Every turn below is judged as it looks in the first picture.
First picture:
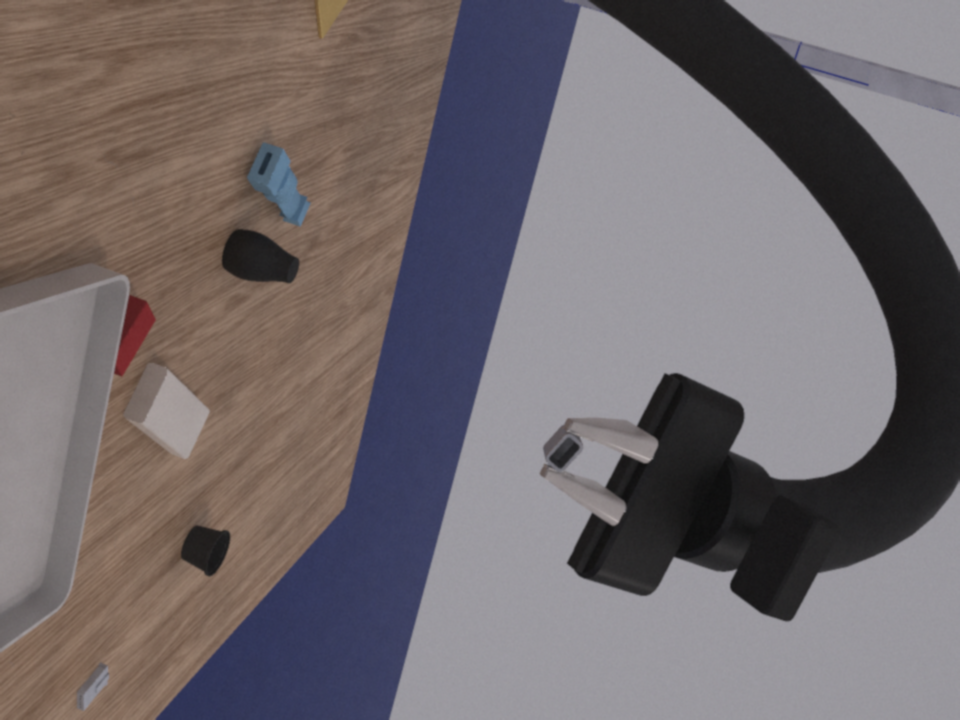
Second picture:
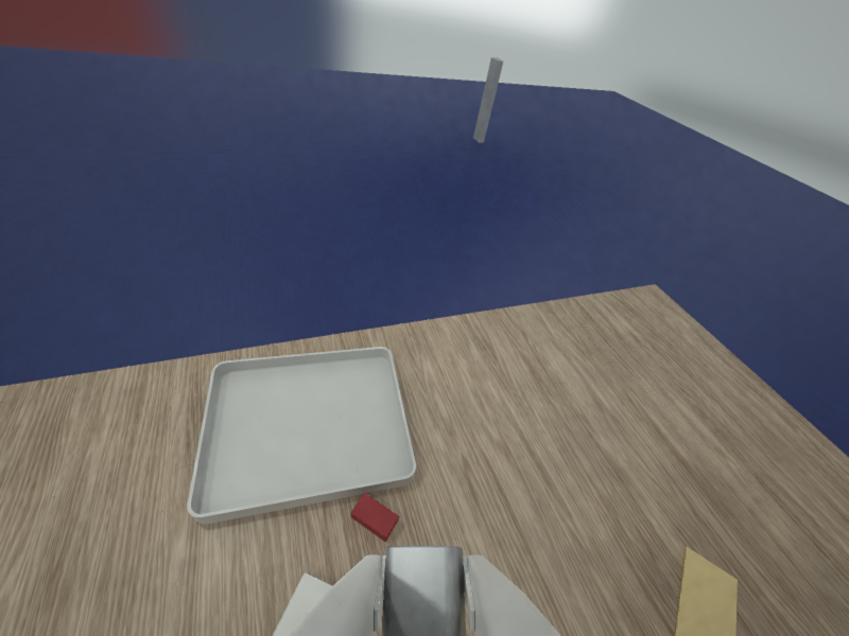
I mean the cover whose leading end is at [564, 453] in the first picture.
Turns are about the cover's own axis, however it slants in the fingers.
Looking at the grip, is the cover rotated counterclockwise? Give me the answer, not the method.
No
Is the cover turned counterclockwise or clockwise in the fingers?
Clockwise
